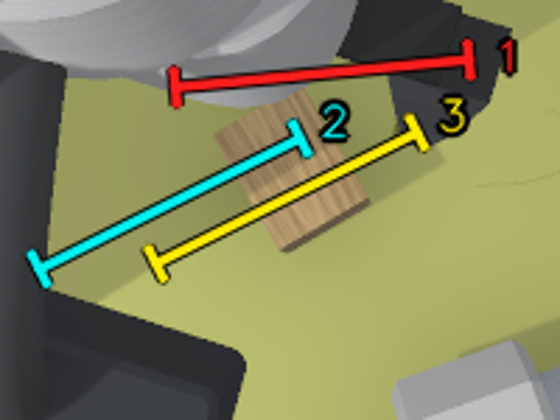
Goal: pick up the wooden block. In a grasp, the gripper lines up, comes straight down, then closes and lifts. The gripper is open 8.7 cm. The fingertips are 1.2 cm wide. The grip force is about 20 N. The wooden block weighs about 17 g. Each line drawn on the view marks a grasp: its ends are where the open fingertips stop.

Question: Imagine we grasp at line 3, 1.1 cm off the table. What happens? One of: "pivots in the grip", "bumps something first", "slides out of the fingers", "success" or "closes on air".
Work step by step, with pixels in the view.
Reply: Open fingertips: (156, 263) and (417, 132)
Way in: clear.
The fingers overlap it by 1.4 cm from their tips.
Width at the pads: 2.9 cm
Once gripped, the pads press on it head-on.
Weight: about 17 g
Center of mass: (293, 170), 0.6 cm horizontally from the middle of where it's gripped
The pads can hold that.
Answer: success
